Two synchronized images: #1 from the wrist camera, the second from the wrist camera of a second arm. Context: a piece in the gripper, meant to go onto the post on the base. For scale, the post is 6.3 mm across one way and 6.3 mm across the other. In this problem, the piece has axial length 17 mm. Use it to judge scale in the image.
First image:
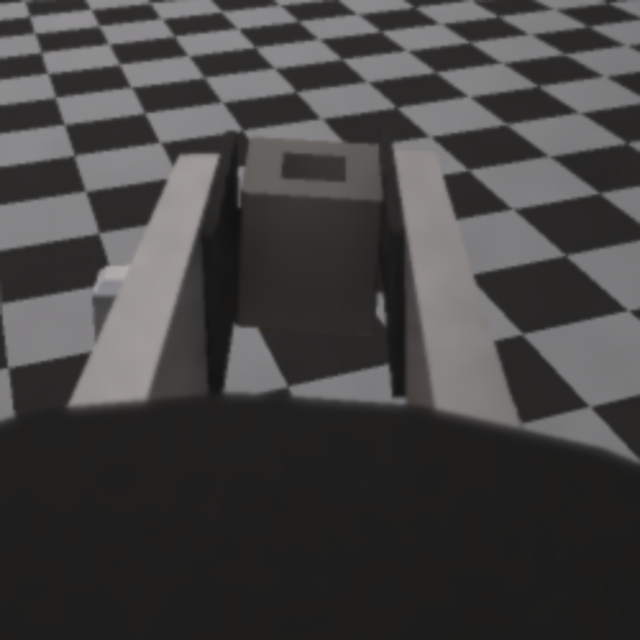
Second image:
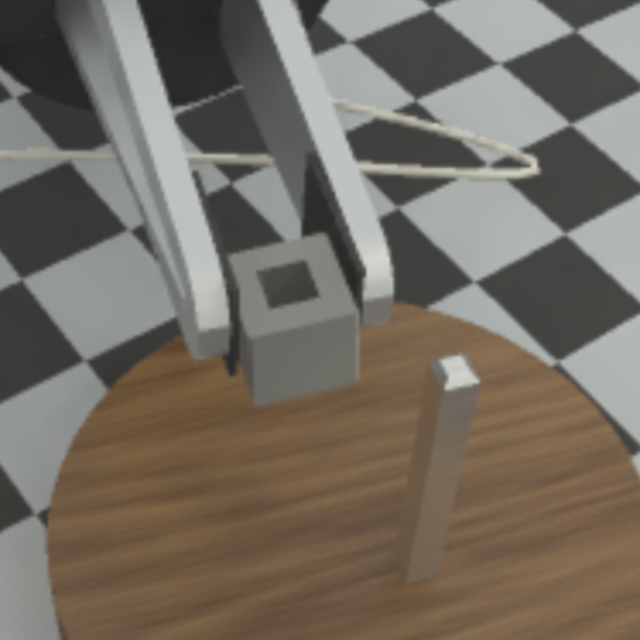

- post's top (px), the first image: (119, 272)
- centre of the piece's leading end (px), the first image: (305, 295)
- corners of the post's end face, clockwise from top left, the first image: (107, 266), (135, 265), (132, 279), (103, 280)
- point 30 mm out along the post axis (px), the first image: (106, 50)
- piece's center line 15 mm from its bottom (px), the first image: (312, 180)
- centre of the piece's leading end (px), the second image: (291, 354)
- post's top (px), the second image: (455, 366)
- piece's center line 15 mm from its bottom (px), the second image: (288, 291)
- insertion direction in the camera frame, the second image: [-0.05, 0.65, 0.75]
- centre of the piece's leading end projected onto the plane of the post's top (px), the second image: (291, 358)
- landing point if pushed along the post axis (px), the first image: (306, 302)

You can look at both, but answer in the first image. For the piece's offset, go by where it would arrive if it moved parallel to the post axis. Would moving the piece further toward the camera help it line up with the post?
No

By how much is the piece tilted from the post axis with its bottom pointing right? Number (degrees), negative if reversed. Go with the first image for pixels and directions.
-5

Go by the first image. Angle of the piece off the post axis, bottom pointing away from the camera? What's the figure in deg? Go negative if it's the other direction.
0
